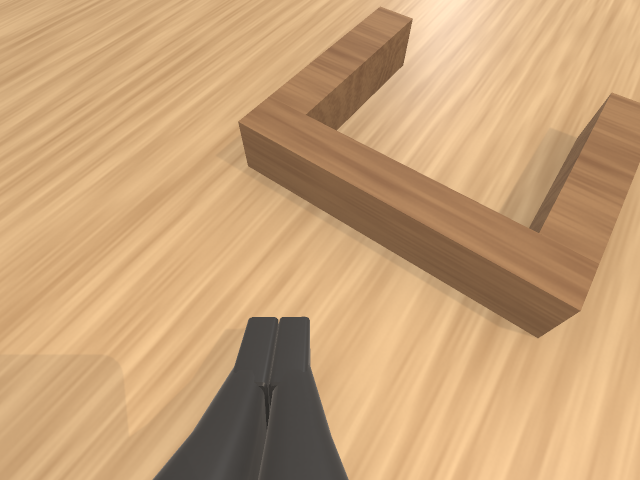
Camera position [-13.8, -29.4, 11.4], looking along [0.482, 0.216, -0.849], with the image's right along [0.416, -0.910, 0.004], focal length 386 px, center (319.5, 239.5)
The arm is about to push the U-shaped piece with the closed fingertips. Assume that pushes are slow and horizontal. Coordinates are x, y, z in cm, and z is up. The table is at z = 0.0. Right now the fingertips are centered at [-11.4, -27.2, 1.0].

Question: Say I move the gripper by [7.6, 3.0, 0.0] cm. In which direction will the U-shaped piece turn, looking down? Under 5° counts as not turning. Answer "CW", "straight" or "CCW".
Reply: CW

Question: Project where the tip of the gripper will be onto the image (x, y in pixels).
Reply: [303, 132]

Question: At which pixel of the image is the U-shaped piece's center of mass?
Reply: [428, 158]

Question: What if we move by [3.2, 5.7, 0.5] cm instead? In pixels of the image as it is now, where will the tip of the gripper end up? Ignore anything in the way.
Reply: [172, 181]
